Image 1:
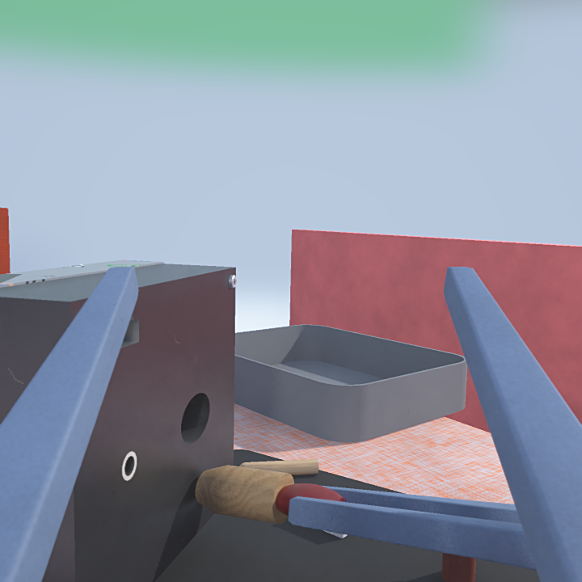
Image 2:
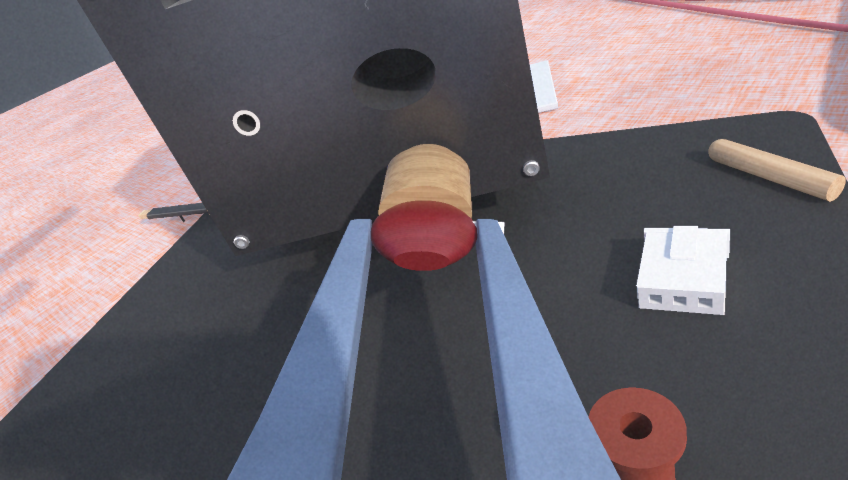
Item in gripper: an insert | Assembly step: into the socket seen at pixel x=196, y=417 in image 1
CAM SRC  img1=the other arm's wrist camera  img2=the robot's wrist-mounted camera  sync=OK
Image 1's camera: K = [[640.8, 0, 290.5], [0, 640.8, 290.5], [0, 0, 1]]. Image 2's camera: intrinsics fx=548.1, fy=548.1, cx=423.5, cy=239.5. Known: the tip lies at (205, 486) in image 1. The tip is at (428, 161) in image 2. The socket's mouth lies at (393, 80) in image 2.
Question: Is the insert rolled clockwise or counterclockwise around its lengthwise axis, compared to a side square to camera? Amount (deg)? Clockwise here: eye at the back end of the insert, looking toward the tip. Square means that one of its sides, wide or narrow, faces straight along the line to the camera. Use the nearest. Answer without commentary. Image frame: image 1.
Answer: counterclockwise, 9 degrees
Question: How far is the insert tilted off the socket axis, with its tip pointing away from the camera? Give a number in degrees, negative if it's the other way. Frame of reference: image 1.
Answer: 3
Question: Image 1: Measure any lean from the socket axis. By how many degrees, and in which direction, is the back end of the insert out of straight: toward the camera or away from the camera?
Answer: 3°, toward the camera
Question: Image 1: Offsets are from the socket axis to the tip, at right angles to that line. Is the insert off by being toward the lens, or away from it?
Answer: Away from the lens, 13.4 mm.
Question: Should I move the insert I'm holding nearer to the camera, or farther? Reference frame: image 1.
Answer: I should move it nearer.
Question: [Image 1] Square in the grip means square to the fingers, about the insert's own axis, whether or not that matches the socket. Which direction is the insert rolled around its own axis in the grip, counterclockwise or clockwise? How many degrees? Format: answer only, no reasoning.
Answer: 0 degrees
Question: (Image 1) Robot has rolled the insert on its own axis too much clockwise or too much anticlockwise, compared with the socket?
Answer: clockwise
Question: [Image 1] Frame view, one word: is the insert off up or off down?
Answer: down
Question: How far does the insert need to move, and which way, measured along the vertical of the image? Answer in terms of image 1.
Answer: 24.2 mm toward the top
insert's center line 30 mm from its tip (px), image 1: (280, 497)
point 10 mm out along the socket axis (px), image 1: (221, 420)
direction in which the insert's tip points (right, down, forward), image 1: [-0.95, -0.04, 0.31]
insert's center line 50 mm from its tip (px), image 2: (422, 255)
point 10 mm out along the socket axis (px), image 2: (392, 92)
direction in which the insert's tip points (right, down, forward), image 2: [0.04, -0.57, 0.82]
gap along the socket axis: 2.8 mm
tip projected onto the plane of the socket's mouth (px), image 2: (428, 157)
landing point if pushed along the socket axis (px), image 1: (199, 485)
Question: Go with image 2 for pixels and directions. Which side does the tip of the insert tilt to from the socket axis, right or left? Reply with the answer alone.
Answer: right
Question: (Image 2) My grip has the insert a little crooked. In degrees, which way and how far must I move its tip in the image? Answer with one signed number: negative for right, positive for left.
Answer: 3°
